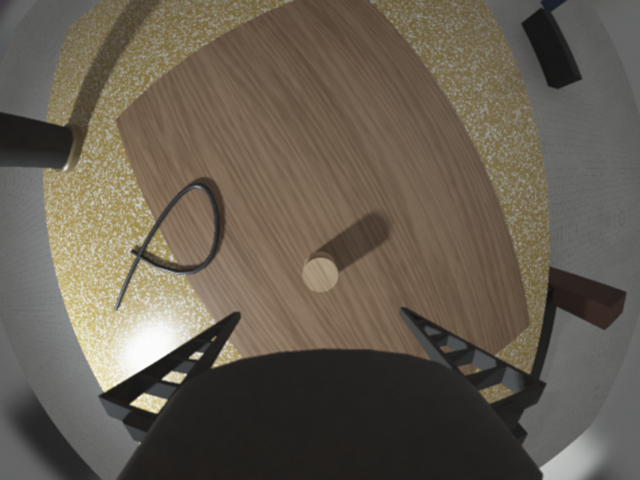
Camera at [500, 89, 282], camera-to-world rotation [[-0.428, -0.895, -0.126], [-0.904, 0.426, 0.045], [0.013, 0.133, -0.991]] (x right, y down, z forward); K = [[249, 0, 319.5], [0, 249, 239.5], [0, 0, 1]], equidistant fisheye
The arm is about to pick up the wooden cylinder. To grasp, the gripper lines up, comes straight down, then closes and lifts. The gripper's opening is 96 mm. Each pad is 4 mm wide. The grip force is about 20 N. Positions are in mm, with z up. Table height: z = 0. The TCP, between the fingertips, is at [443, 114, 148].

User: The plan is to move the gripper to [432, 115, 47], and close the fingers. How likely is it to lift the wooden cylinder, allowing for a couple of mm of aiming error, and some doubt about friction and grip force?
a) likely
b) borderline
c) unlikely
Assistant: c

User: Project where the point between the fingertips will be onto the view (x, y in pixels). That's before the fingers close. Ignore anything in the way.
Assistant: [322, 281]
